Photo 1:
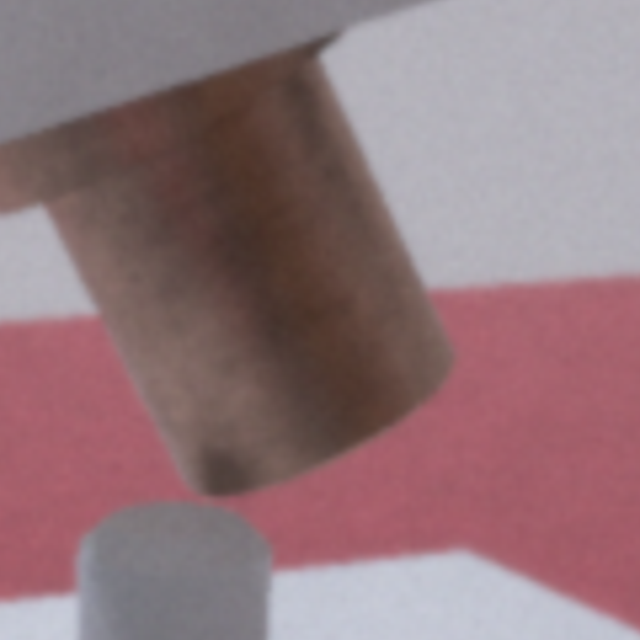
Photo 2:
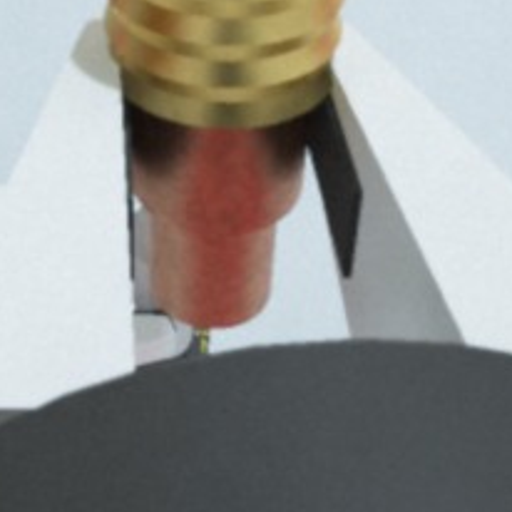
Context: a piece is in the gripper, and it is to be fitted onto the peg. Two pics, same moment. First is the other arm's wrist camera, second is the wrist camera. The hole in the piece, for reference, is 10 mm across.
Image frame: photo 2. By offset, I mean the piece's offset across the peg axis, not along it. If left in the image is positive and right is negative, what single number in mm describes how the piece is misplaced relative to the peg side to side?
-6 mm
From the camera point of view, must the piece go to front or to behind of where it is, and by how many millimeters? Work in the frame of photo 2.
To behind, 7 mm
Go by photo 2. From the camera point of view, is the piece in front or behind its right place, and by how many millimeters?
In front, 7 mm
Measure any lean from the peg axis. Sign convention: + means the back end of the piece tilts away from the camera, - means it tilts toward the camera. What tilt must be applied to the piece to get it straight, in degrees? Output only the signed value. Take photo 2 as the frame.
-28
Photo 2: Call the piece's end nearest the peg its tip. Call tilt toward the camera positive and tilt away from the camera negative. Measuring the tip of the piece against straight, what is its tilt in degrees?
+28°
